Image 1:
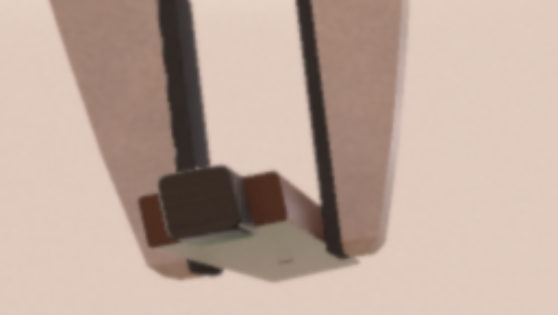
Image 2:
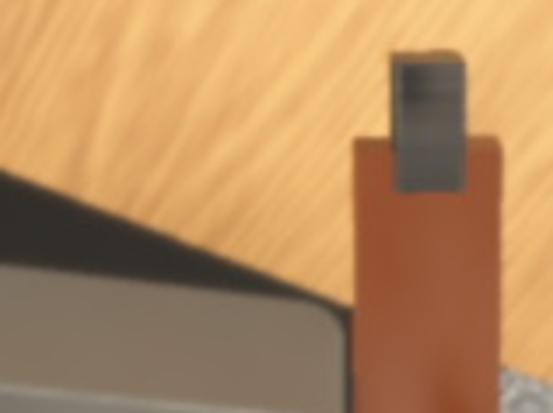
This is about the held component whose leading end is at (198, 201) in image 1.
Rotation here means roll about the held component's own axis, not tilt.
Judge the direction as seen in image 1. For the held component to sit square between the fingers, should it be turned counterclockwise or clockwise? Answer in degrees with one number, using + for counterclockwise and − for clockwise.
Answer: -5
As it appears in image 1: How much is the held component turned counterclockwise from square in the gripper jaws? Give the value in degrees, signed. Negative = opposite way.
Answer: 5
